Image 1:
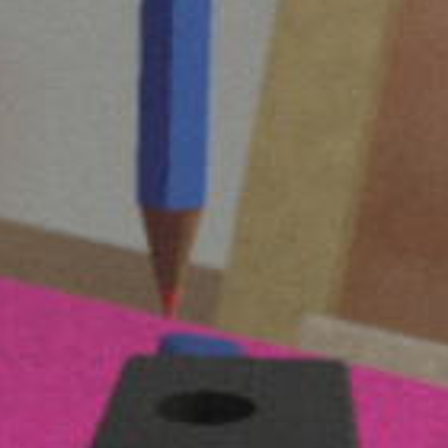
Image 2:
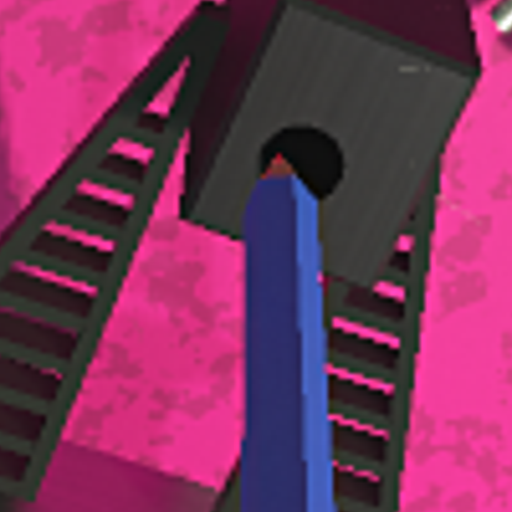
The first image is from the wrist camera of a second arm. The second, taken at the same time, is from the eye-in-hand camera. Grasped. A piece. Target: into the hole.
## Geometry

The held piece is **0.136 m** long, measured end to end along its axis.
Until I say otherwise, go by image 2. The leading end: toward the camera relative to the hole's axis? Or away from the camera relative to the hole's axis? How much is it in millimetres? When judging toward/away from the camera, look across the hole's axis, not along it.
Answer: Toward, 5 mm
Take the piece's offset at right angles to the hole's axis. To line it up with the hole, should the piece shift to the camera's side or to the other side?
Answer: the other side
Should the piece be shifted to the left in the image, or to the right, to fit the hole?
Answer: It should be shifted to the right.
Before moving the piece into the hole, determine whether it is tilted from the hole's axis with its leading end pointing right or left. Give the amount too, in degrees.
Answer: Left, 1.0°
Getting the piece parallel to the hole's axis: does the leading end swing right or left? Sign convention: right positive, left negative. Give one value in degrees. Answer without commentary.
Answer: 1.0
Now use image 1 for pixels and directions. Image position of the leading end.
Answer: (168, 317)
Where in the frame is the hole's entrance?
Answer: (206, 407)
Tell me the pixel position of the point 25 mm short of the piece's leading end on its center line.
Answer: (175, 71)
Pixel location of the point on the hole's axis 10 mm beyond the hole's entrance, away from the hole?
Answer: (207, 310)
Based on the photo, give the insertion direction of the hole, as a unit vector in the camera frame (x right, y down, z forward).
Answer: [-0.01, 0.98, 0.17]
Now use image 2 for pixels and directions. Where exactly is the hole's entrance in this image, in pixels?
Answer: (301, 165)
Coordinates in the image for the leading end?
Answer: (279, 158)
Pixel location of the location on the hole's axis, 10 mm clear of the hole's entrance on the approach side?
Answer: (301, 201)
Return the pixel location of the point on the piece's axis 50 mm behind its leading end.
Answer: (284, 388)
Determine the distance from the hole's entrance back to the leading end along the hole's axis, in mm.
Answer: 8 mm
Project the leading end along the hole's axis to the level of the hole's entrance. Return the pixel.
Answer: (279, 129)
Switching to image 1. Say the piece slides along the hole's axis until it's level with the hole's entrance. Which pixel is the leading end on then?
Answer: (168, 395)
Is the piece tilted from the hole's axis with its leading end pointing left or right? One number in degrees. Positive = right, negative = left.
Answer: -1.3
